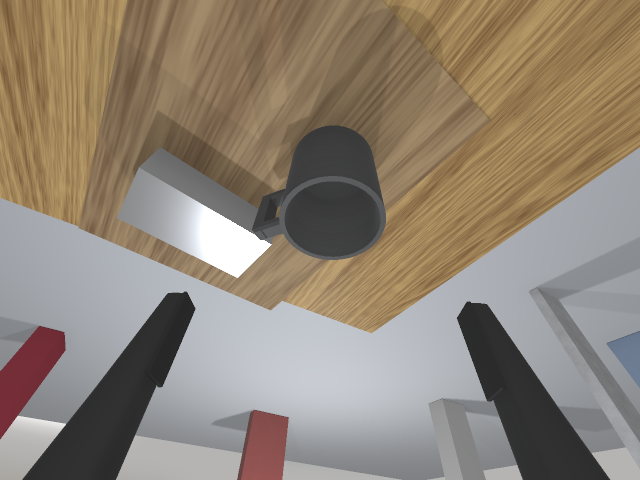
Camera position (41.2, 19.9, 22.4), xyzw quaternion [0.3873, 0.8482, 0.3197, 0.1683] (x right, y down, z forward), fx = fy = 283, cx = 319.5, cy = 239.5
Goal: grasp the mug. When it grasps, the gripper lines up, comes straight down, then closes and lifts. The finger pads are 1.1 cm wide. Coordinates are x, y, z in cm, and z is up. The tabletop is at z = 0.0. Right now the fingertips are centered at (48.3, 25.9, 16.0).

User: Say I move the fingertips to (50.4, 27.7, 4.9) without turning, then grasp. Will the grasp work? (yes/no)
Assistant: yes

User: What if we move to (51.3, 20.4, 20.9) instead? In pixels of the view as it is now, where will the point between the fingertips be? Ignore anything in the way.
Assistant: (63, 441)

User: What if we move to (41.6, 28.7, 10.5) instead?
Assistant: (472, 163)

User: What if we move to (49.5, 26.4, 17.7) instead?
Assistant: (314, 361)

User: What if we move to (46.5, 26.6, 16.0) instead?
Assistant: (371, 291)
